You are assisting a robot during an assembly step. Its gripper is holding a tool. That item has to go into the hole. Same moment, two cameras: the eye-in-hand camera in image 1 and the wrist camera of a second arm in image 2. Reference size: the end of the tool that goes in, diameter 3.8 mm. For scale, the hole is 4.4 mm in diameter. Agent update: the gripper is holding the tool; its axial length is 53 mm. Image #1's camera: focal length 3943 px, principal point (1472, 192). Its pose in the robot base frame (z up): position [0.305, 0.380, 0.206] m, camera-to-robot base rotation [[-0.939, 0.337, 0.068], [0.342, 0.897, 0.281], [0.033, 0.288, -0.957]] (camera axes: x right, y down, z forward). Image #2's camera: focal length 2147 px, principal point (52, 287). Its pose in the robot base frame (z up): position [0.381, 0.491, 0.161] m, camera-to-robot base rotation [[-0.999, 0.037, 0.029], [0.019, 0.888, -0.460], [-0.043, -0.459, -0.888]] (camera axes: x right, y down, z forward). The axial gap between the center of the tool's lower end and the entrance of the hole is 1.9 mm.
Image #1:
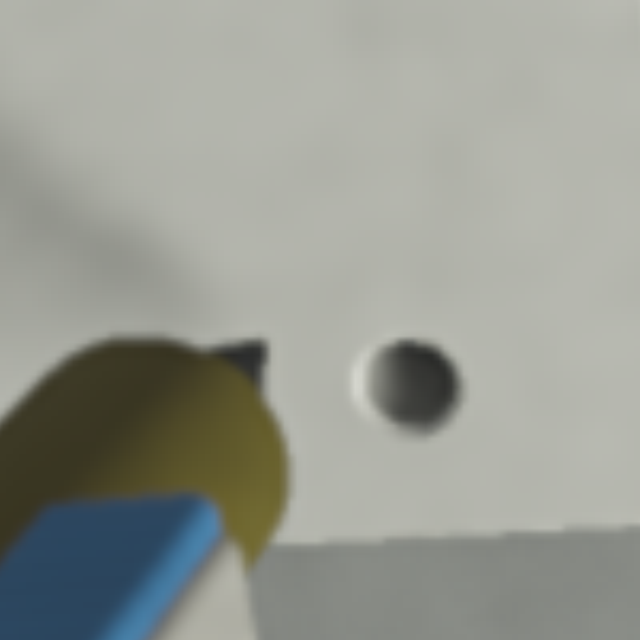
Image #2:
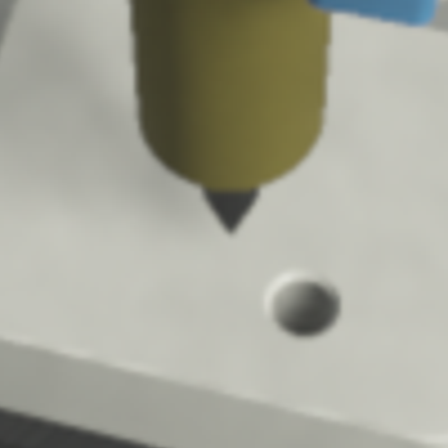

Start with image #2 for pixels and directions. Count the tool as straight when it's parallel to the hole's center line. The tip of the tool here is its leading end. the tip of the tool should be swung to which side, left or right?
left

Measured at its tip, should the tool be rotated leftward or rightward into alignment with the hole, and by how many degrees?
Leftward, 2°
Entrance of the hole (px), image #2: (302, 304)
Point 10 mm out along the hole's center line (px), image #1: (357, 461)
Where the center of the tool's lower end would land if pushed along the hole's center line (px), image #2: (230, 245)

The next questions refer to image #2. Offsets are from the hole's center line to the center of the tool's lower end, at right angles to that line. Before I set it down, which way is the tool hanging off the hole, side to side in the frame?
Left

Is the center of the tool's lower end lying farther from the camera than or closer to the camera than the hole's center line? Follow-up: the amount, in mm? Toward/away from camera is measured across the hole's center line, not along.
4.0 mm farther

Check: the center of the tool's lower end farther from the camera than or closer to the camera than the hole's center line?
Farther
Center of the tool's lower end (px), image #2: (230, 232)
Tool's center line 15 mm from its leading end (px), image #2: (230, 116)
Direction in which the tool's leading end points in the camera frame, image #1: [0.00, -0.29, 0.96]
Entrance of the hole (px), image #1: (407, 386)

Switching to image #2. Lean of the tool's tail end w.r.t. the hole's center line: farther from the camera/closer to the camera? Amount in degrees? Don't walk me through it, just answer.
0°
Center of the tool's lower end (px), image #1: (261, 343)
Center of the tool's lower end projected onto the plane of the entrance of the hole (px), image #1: (272, 329)
